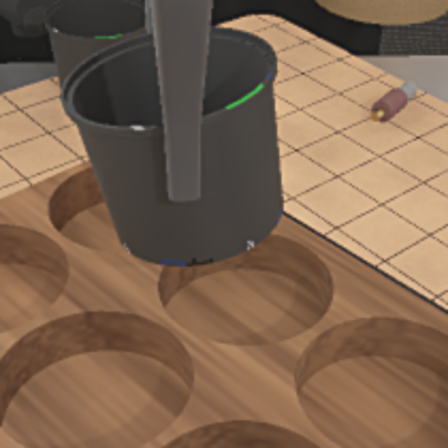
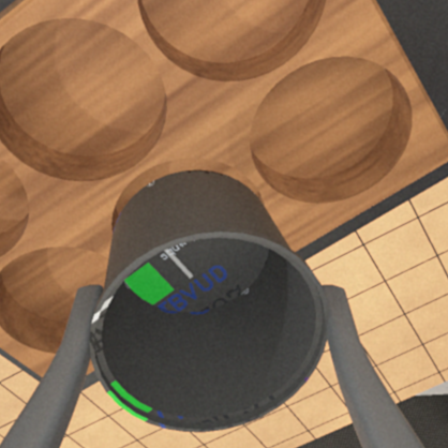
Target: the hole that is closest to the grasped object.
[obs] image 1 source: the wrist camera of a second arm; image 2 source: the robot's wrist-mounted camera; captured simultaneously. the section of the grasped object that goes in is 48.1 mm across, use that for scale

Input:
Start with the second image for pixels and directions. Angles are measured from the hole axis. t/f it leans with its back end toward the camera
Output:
true
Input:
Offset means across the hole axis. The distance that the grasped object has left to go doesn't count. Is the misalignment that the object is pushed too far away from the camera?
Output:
No
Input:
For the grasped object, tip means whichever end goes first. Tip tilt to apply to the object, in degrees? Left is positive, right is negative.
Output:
-3°
